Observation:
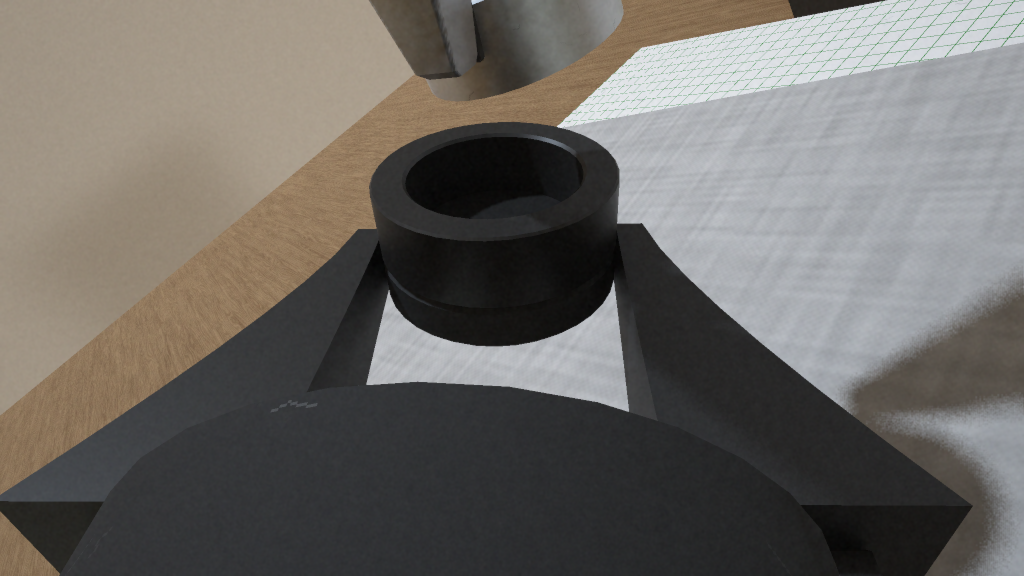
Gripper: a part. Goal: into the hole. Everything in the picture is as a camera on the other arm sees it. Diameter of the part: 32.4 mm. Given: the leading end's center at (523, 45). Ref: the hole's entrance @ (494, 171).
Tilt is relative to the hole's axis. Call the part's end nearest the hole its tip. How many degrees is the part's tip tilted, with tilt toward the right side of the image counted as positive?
19°
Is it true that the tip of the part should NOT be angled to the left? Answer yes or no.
no
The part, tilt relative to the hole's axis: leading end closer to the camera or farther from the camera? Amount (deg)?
farther, 2 degrees
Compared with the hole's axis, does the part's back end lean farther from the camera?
no
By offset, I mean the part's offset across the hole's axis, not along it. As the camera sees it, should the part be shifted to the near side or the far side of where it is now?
the far side
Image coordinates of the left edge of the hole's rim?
(405, 176)
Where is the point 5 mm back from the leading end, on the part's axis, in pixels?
(511, 15)
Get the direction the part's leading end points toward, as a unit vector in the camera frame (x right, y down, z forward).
[0.37, 0.72, 0.59]
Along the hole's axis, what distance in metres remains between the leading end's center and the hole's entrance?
0.023 m
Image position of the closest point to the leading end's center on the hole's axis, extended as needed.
(484, 43)
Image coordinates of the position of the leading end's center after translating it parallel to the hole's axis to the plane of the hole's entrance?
(528, 176)
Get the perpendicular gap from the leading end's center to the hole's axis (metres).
0.007 m
